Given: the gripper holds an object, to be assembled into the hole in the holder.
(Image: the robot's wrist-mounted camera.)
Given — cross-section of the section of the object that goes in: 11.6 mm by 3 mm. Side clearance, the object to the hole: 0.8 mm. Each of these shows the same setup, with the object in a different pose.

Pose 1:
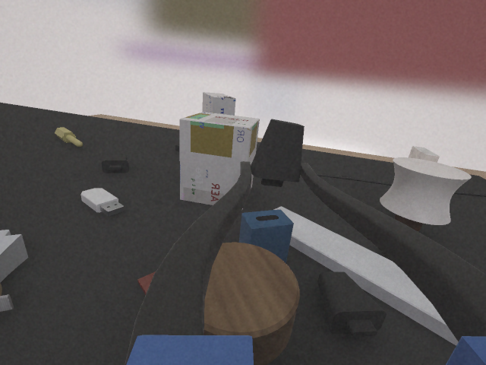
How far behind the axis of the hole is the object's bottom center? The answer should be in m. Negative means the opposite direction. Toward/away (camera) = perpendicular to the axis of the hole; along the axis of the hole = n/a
-0.002
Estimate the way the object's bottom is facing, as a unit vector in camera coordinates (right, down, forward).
[-0.20, 0.92, 0.34]

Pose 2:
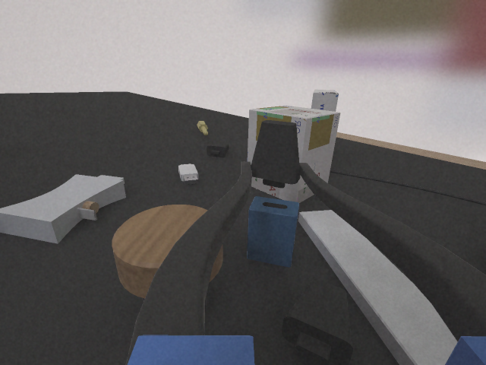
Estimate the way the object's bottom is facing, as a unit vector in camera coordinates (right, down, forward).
[-0.03, 0.92, 0.40]

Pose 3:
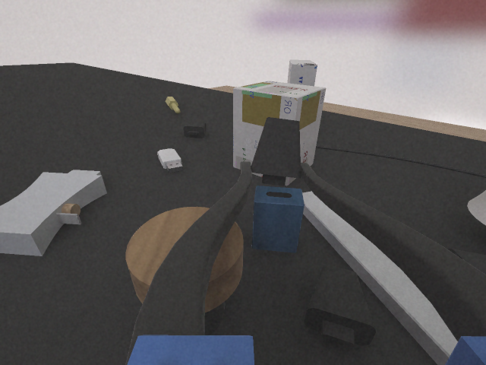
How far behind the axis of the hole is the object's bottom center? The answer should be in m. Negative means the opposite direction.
-0.002
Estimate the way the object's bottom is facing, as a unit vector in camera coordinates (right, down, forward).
[-0.12, 0.98, 0.18]

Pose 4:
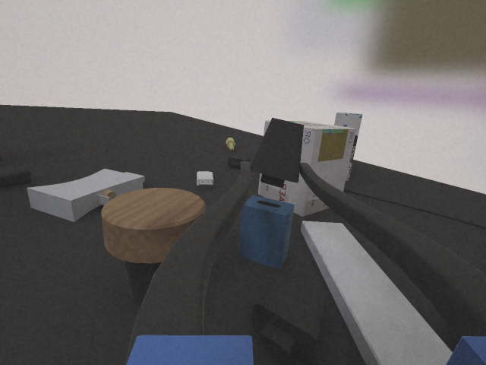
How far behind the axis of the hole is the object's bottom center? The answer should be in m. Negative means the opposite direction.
-0.004
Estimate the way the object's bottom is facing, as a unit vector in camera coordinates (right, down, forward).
[-0.22, 0.94, 0.25]

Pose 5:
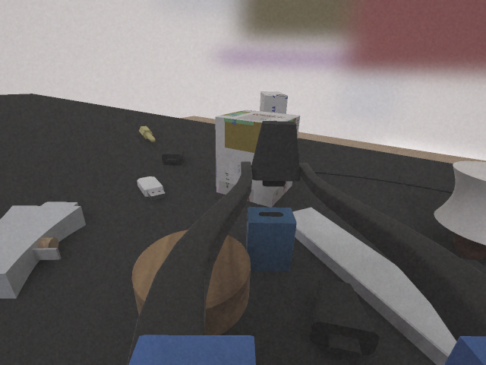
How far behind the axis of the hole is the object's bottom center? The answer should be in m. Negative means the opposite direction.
0.000
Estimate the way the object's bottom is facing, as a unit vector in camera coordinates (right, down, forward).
[-0.03, 0.92, 0.40]

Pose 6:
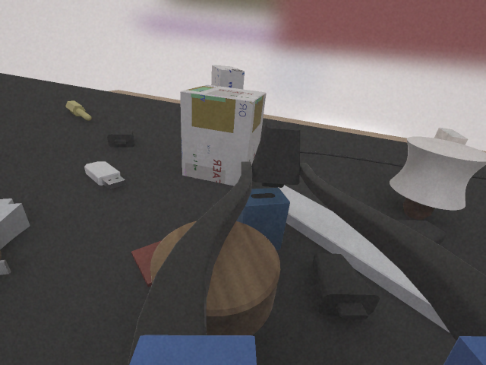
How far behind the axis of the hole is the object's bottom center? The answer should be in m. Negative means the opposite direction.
0.001
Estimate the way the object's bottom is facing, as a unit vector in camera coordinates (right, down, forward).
[-0.09, 0.85, 0.52]

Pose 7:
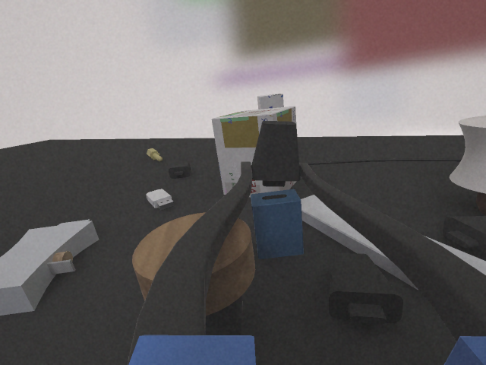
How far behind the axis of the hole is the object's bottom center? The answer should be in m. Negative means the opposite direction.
-0.002
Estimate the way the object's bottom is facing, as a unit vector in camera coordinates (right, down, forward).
[-0.03, 0.92, 0.40]

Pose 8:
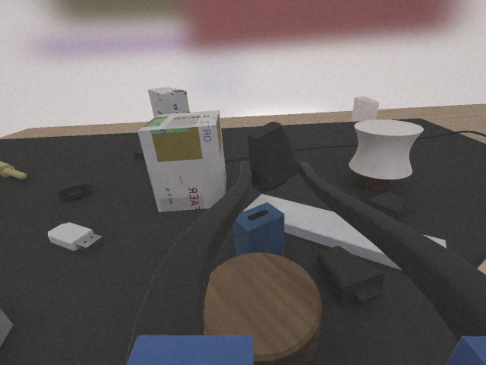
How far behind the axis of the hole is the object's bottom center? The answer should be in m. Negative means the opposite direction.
0.002
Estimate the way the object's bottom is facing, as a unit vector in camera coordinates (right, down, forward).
[0.27, 0.79, 0.55]
